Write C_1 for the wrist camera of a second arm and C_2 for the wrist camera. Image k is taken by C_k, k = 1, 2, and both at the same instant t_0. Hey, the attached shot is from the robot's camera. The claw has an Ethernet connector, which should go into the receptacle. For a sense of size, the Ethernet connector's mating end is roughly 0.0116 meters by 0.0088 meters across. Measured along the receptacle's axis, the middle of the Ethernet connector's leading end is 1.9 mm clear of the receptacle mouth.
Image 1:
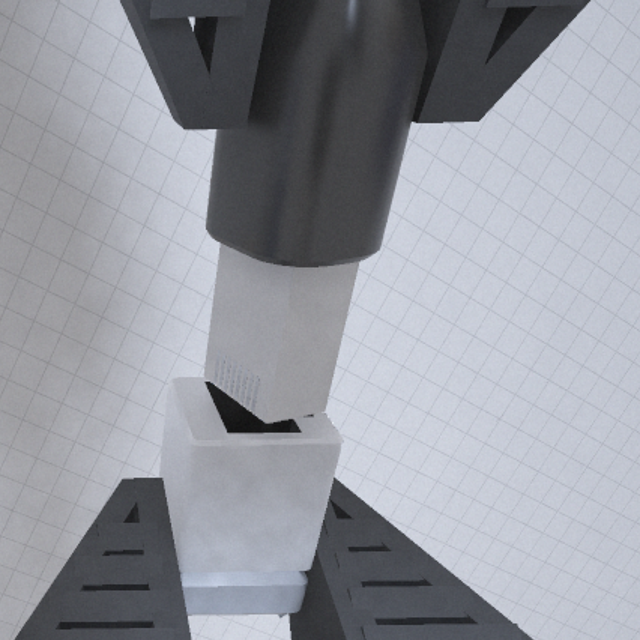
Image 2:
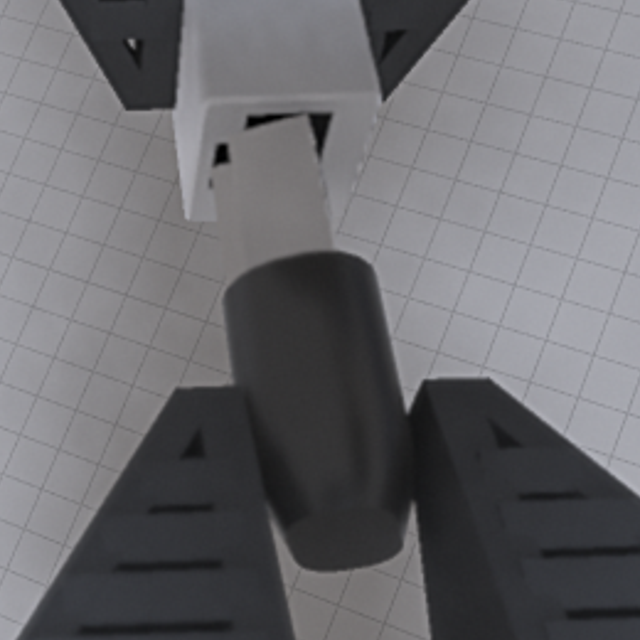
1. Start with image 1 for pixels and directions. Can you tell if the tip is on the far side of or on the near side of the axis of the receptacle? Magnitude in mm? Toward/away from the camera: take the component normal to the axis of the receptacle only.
Near side, 1.4 mm

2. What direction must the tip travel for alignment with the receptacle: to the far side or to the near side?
Far side

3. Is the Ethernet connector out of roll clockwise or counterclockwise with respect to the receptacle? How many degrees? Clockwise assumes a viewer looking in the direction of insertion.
Counterclockwise, 19°

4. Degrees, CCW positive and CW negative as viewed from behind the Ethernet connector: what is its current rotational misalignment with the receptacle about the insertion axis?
19°
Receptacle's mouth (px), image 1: (250, 405)
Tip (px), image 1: (261, 395)
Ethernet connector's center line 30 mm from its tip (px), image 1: (322, 44)
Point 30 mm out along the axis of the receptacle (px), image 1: (306, 71)
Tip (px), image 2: (279, 167)
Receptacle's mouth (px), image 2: (278, 164)
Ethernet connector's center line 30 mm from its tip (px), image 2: (333, 474)
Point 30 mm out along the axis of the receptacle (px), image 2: (331, 462)
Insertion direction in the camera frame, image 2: [-0.03, -0.87, 0.50]
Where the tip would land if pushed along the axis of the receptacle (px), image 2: (276, 151)
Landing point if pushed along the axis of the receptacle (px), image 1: (258, 412)
